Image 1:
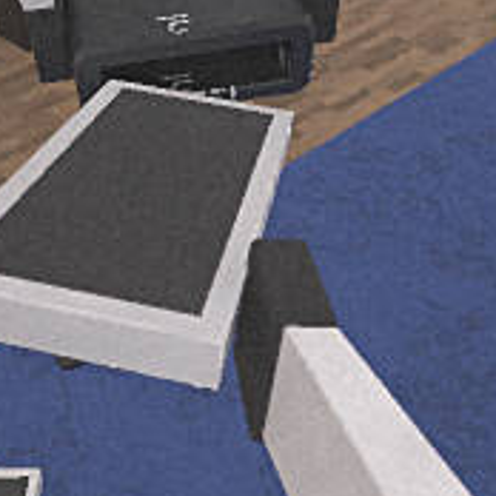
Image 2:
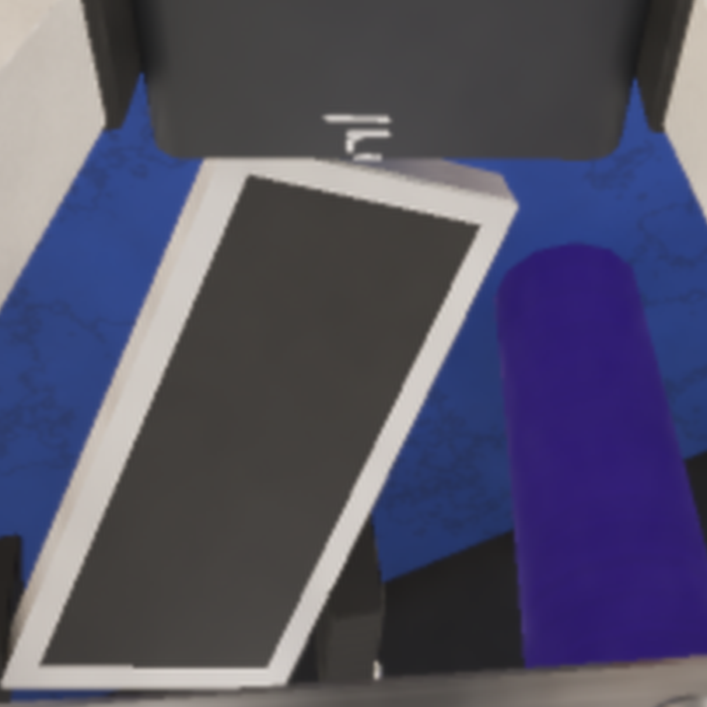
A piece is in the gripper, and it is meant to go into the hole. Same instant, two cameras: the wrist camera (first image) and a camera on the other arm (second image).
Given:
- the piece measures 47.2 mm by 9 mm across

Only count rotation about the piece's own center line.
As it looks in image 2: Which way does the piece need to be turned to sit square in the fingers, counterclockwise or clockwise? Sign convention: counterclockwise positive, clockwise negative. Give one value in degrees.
-2

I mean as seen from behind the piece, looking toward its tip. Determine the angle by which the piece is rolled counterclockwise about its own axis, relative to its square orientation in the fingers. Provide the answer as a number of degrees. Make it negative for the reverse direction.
-2
